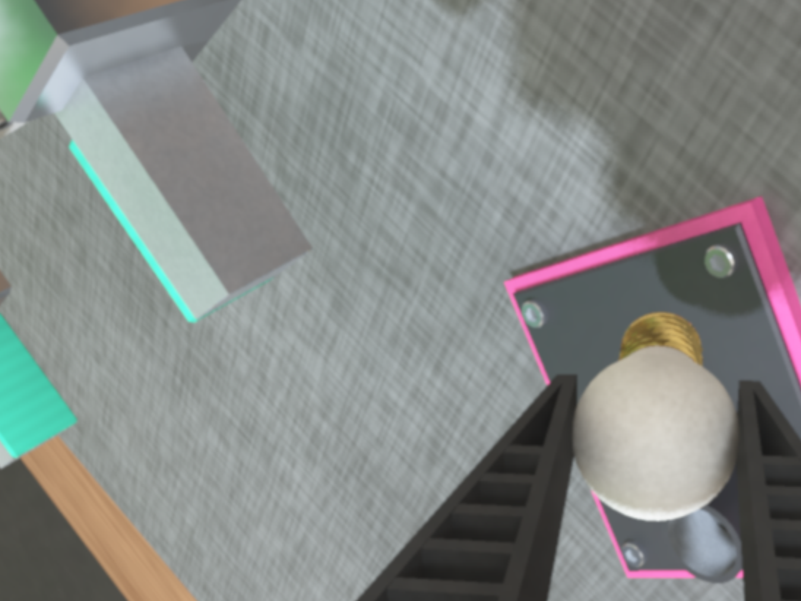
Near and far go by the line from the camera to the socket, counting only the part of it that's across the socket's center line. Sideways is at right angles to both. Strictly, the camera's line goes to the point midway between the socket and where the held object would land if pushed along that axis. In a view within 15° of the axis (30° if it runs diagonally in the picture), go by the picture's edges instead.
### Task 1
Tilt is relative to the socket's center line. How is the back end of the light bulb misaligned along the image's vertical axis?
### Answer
Tilted down
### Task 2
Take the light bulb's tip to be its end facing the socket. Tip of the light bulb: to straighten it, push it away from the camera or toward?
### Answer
Toward
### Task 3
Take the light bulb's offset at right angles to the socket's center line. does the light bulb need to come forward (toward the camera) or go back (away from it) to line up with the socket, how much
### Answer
back, 30.0 mm
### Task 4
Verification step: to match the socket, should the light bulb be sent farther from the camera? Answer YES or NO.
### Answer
YES
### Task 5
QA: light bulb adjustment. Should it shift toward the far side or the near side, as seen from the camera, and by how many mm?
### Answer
Far side, 30.0 mm
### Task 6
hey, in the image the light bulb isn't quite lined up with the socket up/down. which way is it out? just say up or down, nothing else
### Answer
up
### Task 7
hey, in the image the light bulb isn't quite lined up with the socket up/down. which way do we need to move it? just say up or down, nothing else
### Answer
down
